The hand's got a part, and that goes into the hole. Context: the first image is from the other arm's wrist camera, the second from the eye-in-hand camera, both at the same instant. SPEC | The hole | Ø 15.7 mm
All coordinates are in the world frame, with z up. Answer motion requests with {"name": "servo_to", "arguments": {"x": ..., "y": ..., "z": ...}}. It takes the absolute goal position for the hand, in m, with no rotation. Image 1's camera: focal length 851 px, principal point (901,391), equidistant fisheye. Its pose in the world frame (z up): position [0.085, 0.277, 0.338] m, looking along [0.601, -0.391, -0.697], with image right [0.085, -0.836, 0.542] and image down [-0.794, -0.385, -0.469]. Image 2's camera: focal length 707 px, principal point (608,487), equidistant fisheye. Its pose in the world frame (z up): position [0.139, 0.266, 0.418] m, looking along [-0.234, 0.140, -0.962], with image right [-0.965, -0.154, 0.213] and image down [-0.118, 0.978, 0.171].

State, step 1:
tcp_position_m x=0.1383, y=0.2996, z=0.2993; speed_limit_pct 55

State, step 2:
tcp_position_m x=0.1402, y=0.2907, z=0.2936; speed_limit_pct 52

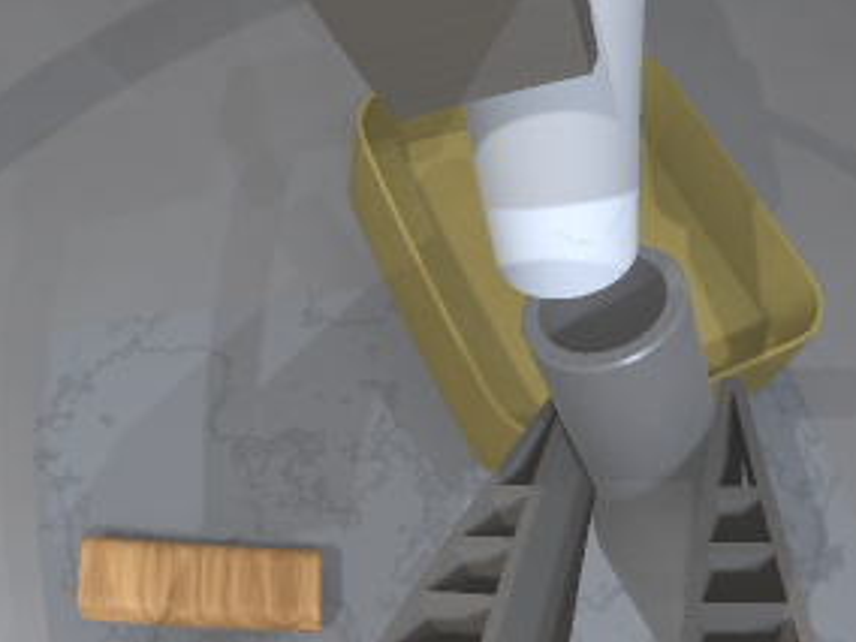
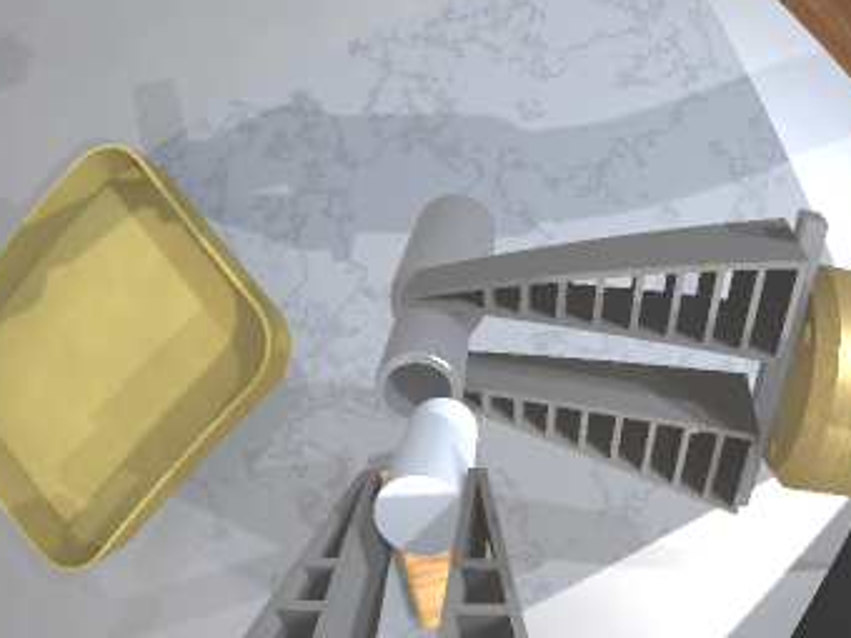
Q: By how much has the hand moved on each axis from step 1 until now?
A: x=0.0019, y=-0.0089, z=-0.0057
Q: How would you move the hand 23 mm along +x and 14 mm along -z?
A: {"name": "servo_to", "arguments": {"x": 0.1632, "y": 0.2907, "z": 0.2796}}
